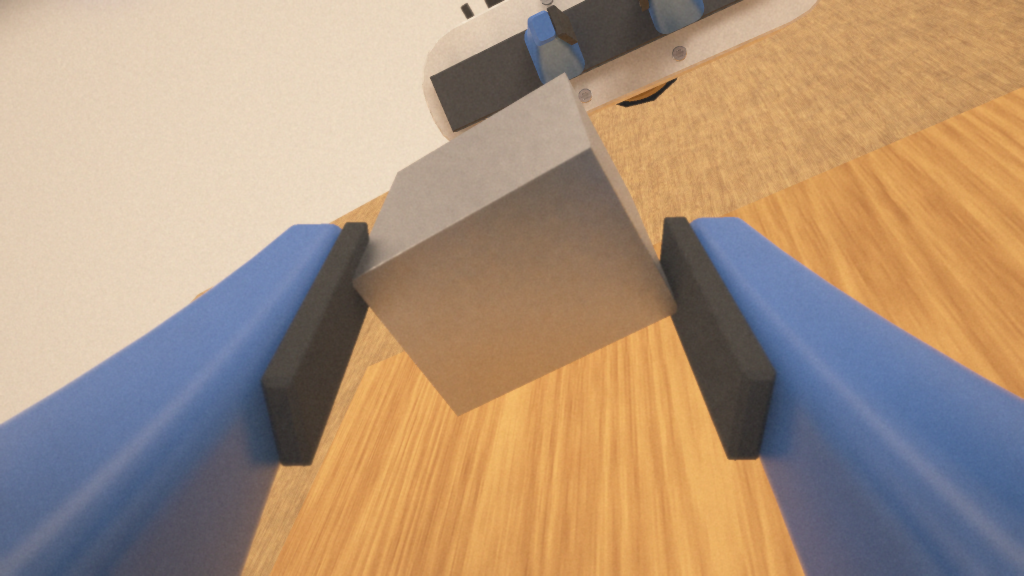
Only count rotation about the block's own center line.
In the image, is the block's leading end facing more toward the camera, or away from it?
away

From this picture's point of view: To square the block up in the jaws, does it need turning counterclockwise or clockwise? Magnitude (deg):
clockwise, 30°

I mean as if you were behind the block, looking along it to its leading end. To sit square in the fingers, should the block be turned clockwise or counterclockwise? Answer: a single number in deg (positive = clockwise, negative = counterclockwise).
+30
